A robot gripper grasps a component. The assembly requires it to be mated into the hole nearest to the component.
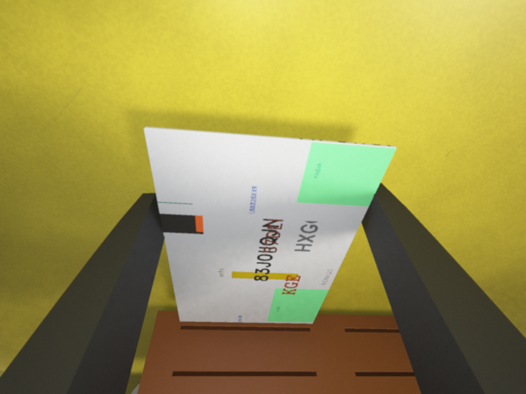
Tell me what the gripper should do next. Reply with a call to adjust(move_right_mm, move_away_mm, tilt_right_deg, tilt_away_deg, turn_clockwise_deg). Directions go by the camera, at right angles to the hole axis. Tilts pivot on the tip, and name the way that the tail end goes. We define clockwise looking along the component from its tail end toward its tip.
adjust(0.1, 0.2, 0, 0, 0)
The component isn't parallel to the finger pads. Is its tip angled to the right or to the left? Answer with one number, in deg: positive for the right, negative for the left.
-8
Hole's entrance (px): [246, 328]
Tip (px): [247, 321]
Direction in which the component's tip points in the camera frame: [-0.11, 0.74, 0.66]
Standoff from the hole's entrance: 6 mm
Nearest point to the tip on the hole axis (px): [247, 321]
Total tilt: 0°
